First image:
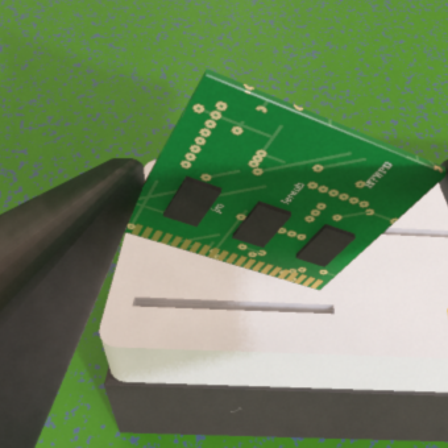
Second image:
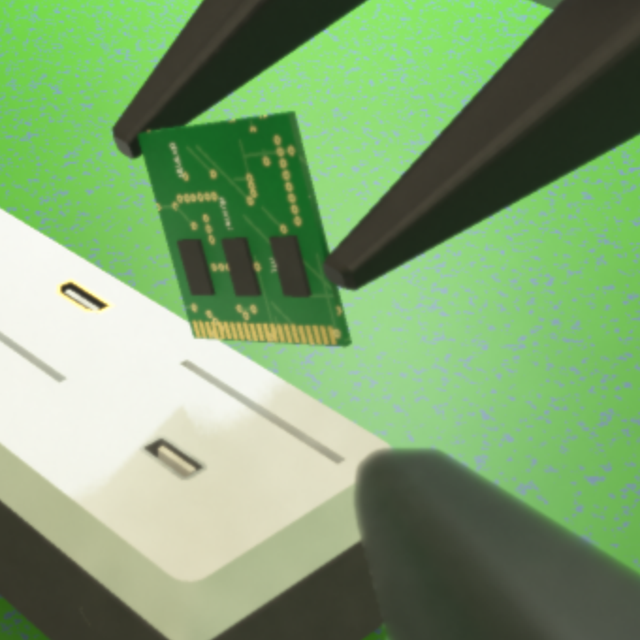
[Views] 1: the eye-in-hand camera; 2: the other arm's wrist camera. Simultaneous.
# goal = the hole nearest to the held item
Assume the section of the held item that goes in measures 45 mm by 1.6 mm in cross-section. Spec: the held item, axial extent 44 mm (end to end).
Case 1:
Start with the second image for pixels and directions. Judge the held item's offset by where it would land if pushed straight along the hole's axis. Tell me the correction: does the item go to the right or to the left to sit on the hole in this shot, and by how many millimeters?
To the left, 1 millimeter

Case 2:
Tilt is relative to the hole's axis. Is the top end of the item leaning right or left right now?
Left

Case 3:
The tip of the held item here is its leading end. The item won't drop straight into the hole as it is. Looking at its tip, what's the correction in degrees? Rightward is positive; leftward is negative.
-16°

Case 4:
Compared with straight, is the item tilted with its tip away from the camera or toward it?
It's tilted with its tip toward the camera.

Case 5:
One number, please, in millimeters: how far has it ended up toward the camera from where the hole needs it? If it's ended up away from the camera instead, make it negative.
+1 mm

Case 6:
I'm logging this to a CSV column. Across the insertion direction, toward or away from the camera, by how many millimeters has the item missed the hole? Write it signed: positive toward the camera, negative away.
1
